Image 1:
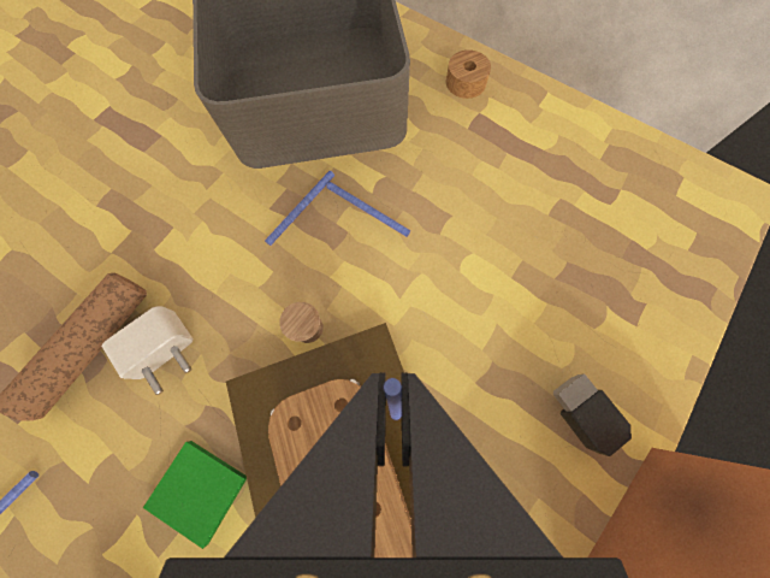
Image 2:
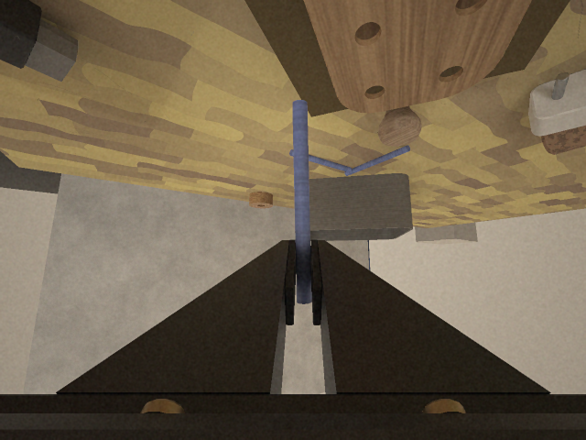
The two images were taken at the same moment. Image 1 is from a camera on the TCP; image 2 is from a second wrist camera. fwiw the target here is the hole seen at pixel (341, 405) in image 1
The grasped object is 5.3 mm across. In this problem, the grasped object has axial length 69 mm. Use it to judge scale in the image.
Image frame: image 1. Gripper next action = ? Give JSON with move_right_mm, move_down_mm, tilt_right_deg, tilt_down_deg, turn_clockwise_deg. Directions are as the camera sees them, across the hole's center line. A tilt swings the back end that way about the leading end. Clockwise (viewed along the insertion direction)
{"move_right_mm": -27.9, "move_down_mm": -4.0, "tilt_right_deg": 1, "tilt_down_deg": 9, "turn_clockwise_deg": 0}
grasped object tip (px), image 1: (396, 414)
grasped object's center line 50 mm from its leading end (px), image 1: (393, 397)
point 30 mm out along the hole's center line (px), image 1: (330, 406)
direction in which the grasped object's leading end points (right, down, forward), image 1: [0.02, 0.44, 0.90]
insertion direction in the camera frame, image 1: [0.00, 0.30, 0.95]
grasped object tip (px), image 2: (299, 103)
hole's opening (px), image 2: (374, 92)
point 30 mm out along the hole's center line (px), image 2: (379, 168)
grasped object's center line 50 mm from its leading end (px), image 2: (303, 246)
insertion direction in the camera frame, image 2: [0.00, -0.99, 0.17]
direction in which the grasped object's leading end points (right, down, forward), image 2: [-0.02, -1.00, 0.02]
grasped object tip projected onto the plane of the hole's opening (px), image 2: (299, 85)
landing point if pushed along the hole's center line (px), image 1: (395, 413)
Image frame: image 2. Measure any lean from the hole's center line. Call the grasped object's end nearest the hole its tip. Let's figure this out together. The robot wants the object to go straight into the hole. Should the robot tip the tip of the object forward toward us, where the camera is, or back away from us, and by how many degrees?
Back away from us, 8.8 degrees.
